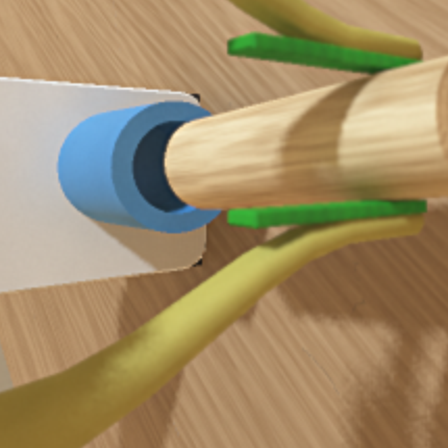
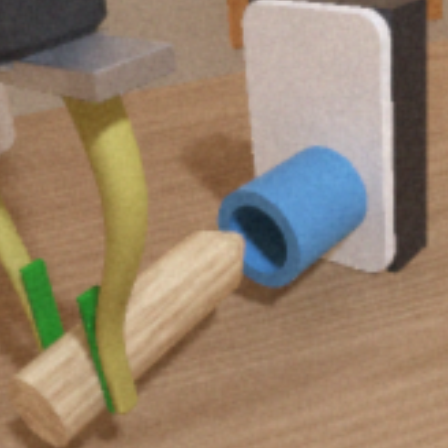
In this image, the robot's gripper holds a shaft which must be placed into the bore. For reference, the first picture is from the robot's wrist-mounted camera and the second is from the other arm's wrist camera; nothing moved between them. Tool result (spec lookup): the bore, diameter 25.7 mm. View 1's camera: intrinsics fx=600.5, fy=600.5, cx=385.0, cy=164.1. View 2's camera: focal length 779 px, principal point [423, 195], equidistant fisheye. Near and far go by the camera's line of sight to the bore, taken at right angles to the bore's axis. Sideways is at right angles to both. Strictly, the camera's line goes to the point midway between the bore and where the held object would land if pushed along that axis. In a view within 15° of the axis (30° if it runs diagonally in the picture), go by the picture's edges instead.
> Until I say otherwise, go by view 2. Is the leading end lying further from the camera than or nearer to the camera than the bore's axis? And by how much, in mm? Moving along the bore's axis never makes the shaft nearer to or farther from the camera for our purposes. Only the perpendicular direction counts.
2.3 mm nearer
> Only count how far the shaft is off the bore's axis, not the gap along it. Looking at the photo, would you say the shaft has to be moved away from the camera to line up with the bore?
Yes
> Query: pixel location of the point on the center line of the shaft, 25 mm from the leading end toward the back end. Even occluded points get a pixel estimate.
[191, 279]
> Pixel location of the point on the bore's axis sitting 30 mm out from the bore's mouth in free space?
[199, 280]
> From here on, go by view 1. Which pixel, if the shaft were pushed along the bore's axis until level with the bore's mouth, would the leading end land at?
[164, 168]
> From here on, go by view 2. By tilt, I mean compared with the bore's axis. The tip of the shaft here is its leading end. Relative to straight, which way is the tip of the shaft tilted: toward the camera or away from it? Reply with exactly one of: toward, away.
away
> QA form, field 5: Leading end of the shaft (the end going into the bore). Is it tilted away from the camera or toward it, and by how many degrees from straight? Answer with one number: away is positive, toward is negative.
2.1°
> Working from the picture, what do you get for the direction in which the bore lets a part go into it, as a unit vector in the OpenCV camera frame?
[0.47, -0.39, 0.79]
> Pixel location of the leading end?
[237, 241]
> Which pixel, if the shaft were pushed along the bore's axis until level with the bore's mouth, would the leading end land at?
[255, 228]
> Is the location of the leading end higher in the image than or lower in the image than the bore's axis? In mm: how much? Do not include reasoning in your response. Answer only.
3.4 mm higher
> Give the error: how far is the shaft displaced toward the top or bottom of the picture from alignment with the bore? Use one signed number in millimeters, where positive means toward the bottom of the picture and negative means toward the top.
-3.4 mm
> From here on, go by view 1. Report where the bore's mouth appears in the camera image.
[179, 167]
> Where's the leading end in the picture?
[181, 168]
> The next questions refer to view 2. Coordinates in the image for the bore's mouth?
[257, 239]
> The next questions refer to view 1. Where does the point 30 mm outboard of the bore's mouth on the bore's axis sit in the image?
[237, 166]
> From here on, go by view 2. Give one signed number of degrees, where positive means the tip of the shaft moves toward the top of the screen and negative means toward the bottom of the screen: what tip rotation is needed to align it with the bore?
-4.1
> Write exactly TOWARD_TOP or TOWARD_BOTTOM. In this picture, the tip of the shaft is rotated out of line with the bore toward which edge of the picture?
TOWARD_TOP
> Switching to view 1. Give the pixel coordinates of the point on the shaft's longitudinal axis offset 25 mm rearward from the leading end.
[234, 160]
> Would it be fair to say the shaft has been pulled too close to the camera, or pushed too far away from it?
pulled
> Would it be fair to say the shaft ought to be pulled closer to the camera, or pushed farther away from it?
pushed
